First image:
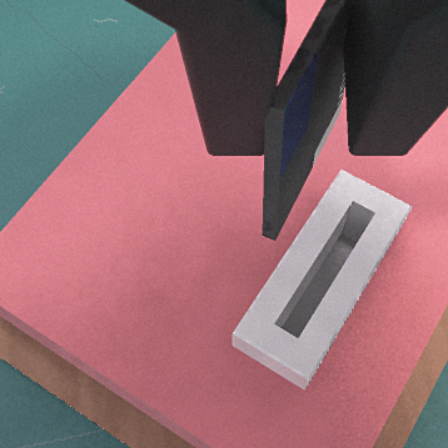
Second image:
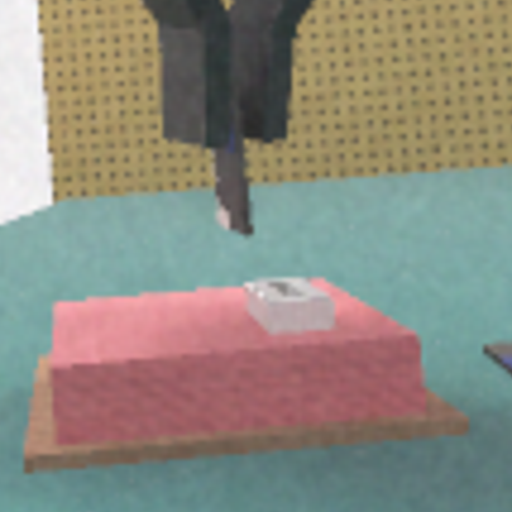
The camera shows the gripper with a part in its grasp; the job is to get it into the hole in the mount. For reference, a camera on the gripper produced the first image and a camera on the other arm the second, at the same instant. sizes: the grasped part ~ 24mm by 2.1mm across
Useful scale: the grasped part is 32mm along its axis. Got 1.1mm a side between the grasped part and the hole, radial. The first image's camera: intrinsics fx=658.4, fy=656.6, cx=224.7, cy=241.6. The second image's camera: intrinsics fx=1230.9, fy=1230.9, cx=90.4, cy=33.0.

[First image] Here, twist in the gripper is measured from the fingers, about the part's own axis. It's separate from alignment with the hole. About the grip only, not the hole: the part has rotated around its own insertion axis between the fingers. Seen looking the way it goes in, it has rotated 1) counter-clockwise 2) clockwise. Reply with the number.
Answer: 2
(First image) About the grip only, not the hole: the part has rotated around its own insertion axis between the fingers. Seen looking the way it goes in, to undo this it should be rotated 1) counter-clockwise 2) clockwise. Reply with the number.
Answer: 1
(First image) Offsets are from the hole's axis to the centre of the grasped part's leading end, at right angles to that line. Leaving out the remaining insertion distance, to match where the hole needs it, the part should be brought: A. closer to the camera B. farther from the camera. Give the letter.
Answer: A
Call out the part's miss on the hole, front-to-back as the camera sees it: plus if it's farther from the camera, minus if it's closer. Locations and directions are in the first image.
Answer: +7.8 mm
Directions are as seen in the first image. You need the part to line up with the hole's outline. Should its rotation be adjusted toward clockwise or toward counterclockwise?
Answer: It should be adjusted toward clockwise.
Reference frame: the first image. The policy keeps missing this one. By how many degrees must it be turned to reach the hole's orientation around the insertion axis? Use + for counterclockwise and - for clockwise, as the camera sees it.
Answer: -6°
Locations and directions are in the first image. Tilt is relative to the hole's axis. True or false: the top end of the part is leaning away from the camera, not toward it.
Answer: False
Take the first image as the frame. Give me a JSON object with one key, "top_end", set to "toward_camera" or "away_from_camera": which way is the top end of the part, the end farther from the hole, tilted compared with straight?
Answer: {"top_end": "toward_camera"}
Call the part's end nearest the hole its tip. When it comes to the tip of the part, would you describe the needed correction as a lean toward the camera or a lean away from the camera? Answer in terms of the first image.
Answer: Toward
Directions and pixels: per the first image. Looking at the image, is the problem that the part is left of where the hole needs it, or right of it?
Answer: It's left of it.
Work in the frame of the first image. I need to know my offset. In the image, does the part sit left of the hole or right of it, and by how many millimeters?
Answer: Left of it, 7.5 mm
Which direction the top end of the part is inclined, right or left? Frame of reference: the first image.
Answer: It is inclined to the left.
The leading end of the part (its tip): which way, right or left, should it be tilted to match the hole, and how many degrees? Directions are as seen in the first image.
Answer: Left, 2°
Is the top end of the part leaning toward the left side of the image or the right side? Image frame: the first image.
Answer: Left side
